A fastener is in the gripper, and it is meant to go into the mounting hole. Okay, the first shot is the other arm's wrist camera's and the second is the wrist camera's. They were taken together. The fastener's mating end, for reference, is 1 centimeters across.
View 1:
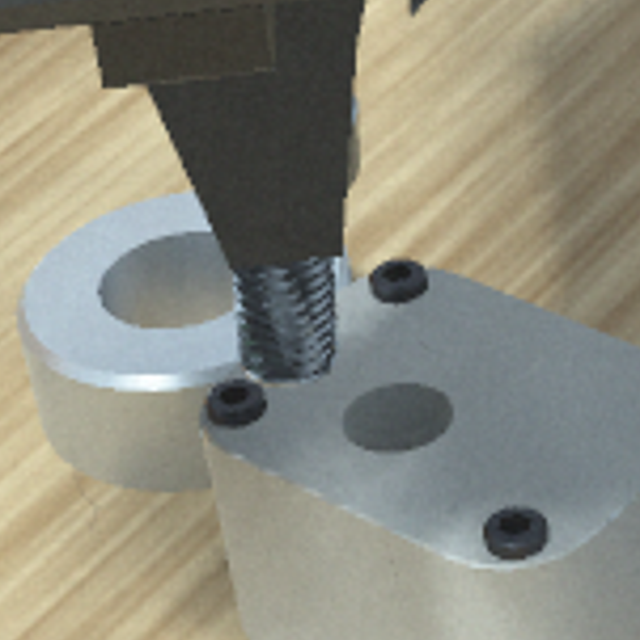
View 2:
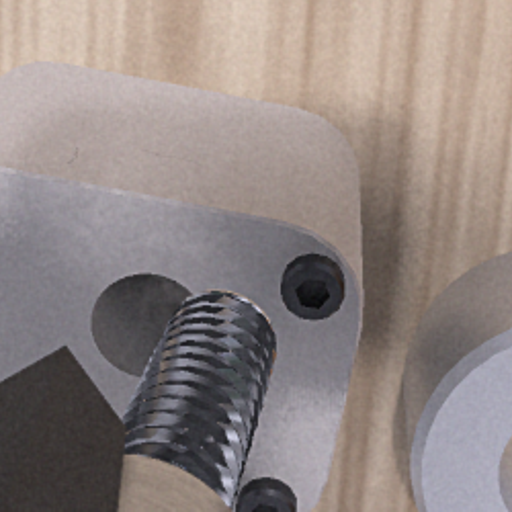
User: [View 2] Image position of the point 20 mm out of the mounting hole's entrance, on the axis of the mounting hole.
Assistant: (98, 483)
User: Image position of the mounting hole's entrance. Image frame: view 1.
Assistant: (397, 417)
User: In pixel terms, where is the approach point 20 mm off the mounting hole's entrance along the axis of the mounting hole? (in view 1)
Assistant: (371, 253)
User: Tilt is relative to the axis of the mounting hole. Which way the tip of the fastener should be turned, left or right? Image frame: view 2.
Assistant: It should be turned to the left.
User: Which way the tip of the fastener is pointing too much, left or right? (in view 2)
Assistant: It points too much to the right.
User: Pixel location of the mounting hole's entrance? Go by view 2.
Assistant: (148, 326)
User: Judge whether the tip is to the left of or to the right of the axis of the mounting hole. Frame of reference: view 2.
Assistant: Right
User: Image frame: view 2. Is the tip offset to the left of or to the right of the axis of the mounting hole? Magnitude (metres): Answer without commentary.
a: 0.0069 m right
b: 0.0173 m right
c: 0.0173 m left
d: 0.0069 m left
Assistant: a
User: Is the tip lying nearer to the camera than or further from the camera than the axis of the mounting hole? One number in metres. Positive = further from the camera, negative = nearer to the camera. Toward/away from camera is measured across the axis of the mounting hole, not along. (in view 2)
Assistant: -0.0068
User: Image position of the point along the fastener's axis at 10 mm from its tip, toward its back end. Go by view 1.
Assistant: (283, 278)
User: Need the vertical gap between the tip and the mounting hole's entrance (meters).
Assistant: 0.0086 m
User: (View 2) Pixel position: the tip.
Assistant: (223, 337)
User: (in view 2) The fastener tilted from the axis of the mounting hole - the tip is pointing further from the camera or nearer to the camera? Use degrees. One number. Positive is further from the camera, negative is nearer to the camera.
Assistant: -1.7
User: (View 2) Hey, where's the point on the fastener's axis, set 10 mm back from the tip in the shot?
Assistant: (192, 416)
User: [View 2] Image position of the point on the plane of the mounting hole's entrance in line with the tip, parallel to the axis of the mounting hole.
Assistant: (233, 282)
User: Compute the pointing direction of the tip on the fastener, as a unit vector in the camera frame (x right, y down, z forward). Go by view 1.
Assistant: [0.01, 0.76, 0.65]
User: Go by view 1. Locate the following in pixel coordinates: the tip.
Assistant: (288, 358)
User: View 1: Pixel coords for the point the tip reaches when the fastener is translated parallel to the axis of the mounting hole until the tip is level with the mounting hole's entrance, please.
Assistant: (300, 426)
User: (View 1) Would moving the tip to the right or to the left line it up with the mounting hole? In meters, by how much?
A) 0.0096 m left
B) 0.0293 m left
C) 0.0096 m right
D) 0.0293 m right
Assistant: C
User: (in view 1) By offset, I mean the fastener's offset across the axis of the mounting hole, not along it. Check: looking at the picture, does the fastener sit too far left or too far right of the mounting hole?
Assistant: Too far left
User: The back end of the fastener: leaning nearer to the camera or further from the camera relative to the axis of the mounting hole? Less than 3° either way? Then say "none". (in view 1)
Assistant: Nearer
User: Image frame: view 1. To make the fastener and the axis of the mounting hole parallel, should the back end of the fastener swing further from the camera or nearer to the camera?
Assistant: Further
